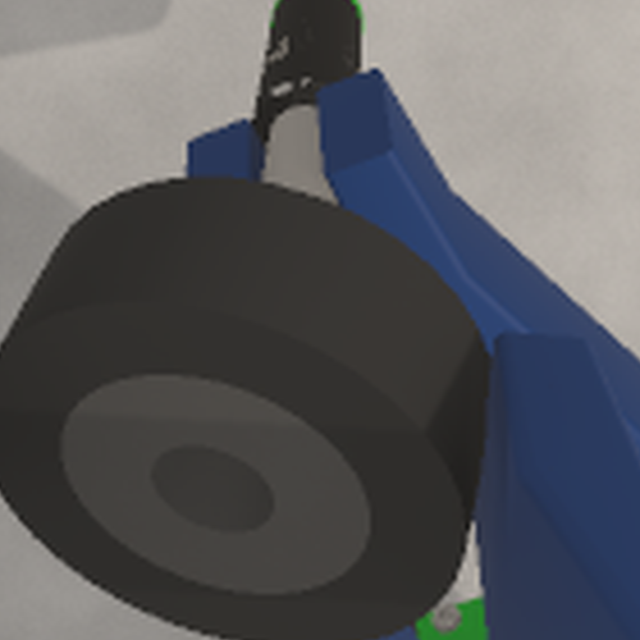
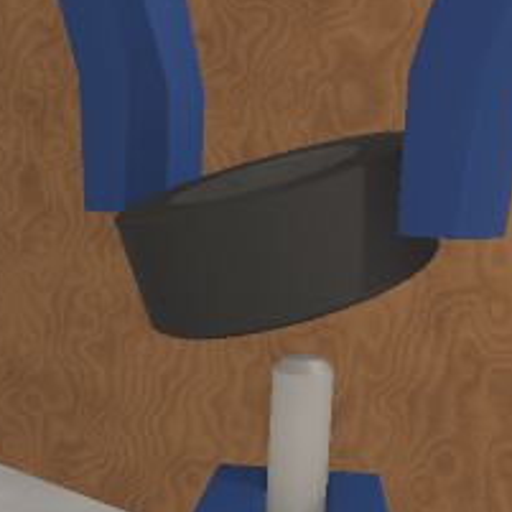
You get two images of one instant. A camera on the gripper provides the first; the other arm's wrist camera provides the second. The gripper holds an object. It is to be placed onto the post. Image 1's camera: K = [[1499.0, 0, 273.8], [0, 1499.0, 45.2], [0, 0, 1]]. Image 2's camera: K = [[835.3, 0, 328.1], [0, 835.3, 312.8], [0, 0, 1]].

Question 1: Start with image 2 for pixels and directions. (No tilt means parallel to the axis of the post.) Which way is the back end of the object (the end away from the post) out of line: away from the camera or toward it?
Toward it
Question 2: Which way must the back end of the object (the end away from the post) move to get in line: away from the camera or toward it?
Away from the camera
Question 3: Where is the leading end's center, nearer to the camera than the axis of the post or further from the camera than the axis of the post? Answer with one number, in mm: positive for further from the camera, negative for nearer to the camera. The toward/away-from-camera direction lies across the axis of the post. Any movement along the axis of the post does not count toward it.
+0.4
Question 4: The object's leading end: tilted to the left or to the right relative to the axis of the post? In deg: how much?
18° right
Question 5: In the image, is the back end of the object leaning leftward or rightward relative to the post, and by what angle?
Leftward, 18°
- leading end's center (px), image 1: [263, 352]
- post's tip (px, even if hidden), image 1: [289, 291]
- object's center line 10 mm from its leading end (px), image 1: [235, 428]
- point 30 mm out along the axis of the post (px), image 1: [273, 448]
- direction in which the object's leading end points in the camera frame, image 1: [0.26, -0.56, 0.78]
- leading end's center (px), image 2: [295, 280]
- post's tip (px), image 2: [304, 357]
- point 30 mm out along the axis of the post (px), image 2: [314, 167]
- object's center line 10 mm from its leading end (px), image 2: [278, 220]
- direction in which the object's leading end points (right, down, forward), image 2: [0.26, 0.92, 0.30]
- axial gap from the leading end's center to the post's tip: 12.2 mm
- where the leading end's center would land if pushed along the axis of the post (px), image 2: [291, 356]
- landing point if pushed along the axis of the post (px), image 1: [270, 295]
